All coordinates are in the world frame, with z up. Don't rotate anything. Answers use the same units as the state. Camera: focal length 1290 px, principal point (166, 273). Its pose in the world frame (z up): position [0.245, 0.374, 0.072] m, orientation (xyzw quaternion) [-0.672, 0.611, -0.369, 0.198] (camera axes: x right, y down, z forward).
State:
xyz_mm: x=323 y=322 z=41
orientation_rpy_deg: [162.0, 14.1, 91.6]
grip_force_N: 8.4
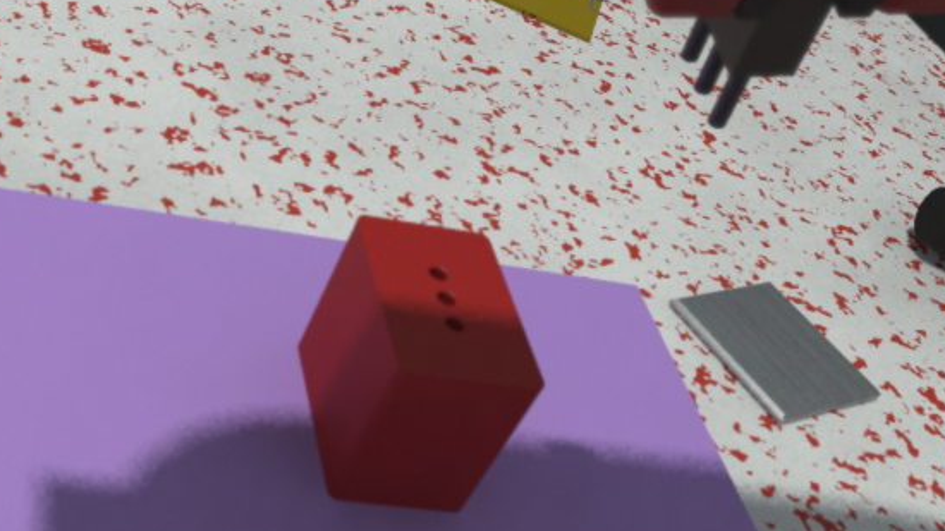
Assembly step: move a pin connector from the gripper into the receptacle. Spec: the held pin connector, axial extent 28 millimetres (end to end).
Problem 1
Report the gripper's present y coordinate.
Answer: 322 mm
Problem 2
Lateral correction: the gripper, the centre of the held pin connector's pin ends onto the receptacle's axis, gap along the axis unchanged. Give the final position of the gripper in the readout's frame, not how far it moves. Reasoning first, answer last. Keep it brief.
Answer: Now at x=323 y=322 z=41
Move by x=9 y=5 z=0
x: 323 + 9 = 332
y: 322 + 5 = 327
z: 41 + 0 = 41
=> x=332 y=327 z=41
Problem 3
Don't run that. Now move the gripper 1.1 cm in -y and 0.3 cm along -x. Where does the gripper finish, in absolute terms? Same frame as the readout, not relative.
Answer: x=320 y=311 z=41
